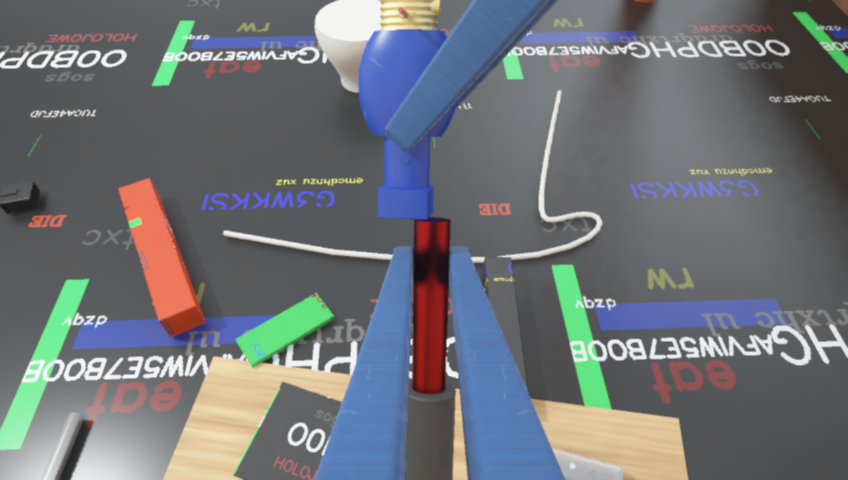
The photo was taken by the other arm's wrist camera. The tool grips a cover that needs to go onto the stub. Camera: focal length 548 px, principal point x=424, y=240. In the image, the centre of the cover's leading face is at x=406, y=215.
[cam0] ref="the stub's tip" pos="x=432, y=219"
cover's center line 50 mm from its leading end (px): x=408, y=50
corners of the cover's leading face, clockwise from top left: x=377, y=217, x=387, y=210, x=433, y=213, x=427, y=220
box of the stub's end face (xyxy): [413, 217, 450, 222]
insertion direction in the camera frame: [-0.02, 0.97, 0.23]

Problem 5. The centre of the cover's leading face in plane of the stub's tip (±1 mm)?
yes
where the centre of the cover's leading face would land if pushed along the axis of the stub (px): x=406, y=216
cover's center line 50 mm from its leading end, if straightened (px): x=408, y=50

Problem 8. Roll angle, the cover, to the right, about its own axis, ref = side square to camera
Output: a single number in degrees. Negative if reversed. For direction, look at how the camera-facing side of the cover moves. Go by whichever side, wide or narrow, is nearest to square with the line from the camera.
-11

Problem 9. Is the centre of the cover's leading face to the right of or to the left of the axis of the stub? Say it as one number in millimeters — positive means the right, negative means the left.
-8

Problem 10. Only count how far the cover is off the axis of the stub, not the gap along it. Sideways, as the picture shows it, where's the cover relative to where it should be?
Too far left

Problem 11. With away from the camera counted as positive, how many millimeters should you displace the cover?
-4 mm

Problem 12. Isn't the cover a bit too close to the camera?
No

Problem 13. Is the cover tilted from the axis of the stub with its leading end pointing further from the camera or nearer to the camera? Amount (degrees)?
0°

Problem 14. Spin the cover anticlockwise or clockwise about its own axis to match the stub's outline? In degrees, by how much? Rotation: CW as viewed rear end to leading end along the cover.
anticlockwise, 2°
